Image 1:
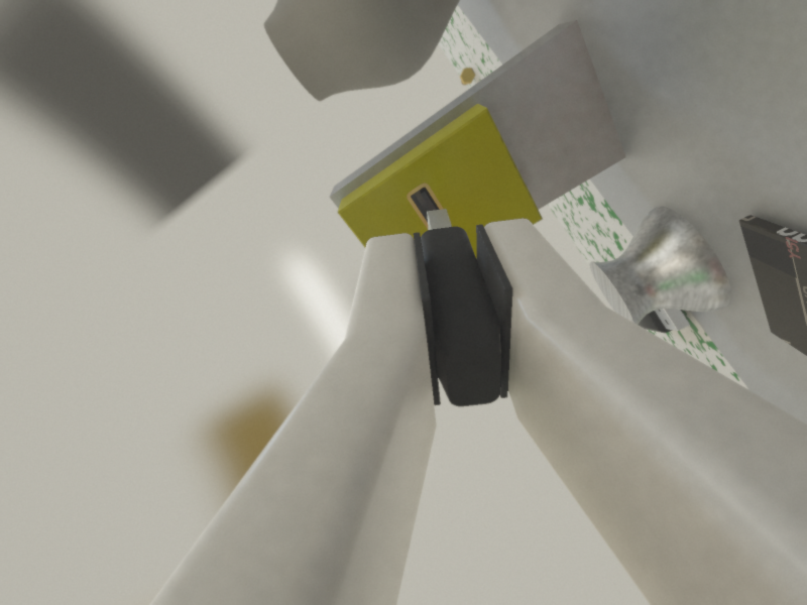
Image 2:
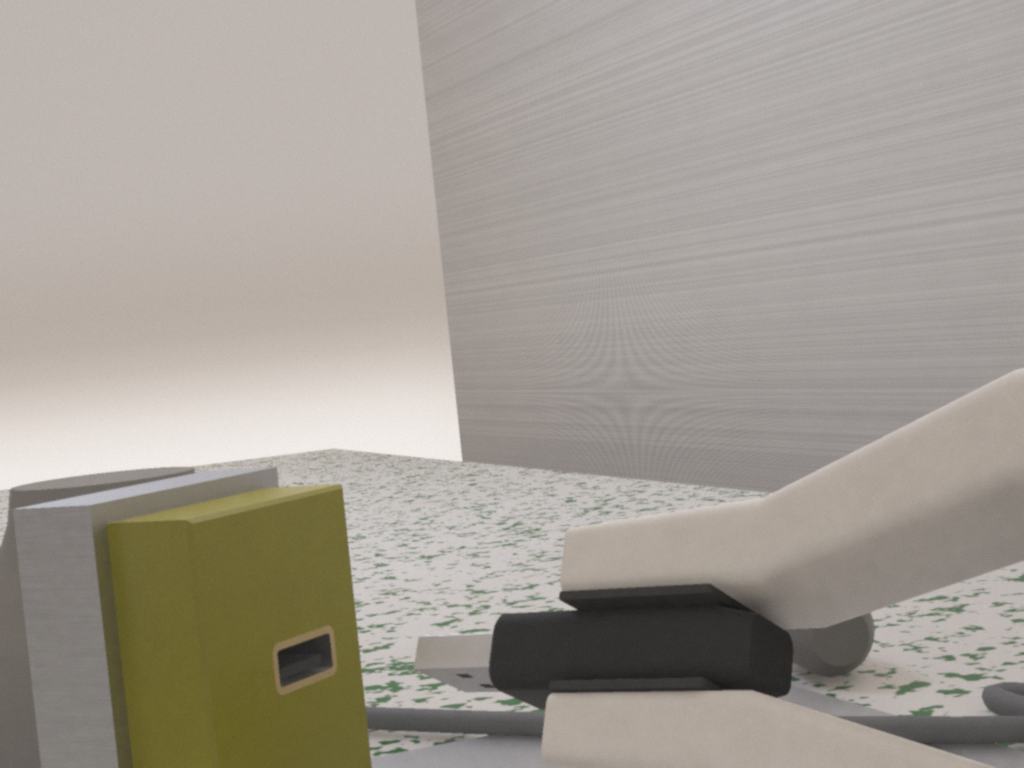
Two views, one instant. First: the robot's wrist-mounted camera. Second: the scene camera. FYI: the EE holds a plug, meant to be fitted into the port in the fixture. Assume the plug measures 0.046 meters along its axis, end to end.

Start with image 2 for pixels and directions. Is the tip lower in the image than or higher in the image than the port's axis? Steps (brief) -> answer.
Tip at [441, 664], port at [305, 659]
Gap along the axis ≈ 20.7 mm
Pushed straight in, it lands at [308, 664]
Its miss has a component of 4.8 px toward the bottom of the picture
Scale that way ≈ 7.59 px/mm
Offset = 4.8 / 7.59 = 0.6 mm
Answer: Lower
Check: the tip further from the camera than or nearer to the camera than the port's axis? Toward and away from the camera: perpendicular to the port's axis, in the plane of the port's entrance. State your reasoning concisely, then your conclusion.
Image 2: tip at [441, 664], port at [305, 659]
Image 1: tip at [438, 233], port at [429, 209]
Let g be the gap along the axis, d the offset away from image 2's camera, and s the offset downward in image 2
s ≈ 0.6 mm
In image 2 it looks 17.4 mm out along the axis: 0.82 g + 0.57 d = 17.4
In image 1 it looks 5.9 mm out along the axis: 0.32 g - 0.94 d - 0.08 s = 5.9
Solving: g = 20.7 mm, d = 0.7 mm
Answer: Further
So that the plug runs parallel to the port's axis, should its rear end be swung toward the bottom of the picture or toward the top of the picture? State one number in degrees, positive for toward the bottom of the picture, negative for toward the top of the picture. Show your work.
Tip at [441, 664]
30 mm back along its center line: [647, 658]
If it were straight, that would be at [656, 664]
The difference has a component of 6.0 px toward the top of the picture
At about 8.44 px/mm, that's 6.0 / 8.44 = 0.7 mm
Its rear end leans asin(0.7 / 30) = 1° that way, so its tip points toward the bottom of the picture
Answer: +1
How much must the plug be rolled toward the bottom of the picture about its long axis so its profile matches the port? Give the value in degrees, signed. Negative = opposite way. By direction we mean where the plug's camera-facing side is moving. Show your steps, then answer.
Across its tip, its midline runs from [439, 681] to [443, 647]
Matched to the port, that would run from [444, 681] to [439, 647]
So it's rolled about 27° toward the top of the picture
Answer: +27
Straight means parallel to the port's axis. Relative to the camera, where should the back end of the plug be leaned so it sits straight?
Away from the camera
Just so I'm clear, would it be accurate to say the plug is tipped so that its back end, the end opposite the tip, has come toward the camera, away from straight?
Yes
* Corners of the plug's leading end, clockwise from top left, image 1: [426, 210], [446, 208], [449, 254], [430, 257]
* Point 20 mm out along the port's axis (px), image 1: [436, 235]
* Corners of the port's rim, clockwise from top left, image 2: [276, 651], [329, 632], [333, 667], [280, 688]
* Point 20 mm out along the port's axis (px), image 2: [434, 659]
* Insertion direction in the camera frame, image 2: [-0.88, 0.07, 0.47]
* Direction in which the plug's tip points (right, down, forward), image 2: [-0.84, 0.11, 0.53]
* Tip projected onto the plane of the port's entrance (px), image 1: [430, 206]
